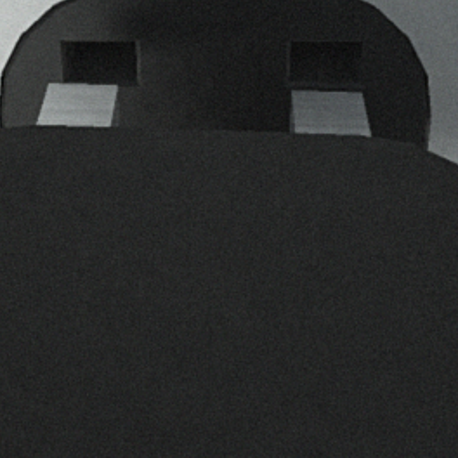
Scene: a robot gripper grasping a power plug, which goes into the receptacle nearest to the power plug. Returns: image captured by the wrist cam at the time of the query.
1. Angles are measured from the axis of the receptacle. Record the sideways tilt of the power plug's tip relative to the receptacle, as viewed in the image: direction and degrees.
Right, 2°
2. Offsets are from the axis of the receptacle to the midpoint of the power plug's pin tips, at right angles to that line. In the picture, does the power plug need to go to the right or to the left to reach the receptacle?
It needs to go to the right.
